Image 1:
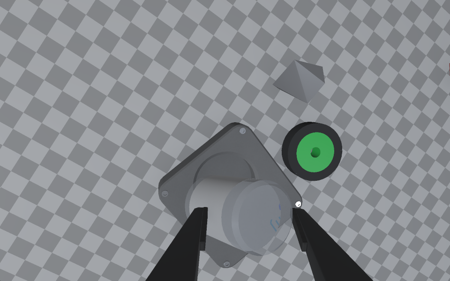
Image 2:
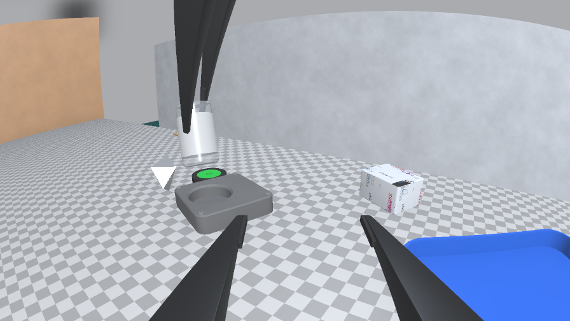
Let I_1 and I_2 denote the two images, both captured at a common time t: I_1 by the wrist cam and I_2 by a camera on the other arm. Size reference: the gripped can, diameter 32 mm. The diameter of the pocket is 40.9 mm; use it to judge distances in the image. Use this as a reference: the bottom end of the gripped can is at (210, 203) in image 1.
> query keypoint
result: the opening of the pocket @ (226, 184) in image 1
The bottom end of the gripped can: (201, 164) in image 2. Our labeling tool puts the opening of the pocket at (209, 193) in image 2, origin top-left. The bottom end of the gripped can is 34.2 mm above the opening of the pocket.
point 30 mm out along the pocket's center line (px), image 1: (237, 198)
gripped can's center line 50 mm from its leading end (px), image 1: (263, 217)
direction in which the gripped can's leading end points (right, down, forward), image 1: [-0.49, 0.04, 0.87]
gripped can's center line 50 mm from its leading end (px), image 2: (193, 107)
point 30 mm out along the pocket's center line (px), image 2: (206, 163)
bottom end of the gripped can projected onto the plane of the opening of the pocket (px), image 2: (205, 200)
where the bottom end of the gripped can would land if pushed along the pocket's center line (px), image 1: (201, 186)
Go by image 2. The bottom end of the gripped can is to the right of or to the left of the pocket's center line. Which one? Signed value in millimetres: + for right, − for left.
-5
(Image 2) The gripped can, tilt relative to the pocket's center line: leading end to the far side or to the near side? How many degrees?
near side, 20°
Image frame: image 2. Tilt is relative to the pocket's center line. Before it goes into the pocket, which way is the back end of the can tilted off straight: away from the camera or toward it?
The back end is tilted 20° away from the camera.
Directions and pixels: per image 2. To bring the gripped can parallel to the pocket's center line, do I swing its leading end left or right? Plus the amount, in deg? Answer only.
left, 3°
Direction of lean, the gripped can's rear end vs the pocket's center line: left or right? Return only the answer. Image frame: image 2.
left
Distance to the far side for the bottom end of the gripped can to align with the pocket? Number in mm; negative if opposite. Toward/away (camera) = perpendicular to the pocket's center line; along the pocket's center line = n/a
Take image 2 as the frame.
16
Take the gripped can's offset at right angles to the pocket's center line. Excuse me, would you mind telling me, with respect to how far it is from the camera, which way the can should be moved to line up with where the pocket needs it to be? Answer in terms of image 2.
Farther from the camera
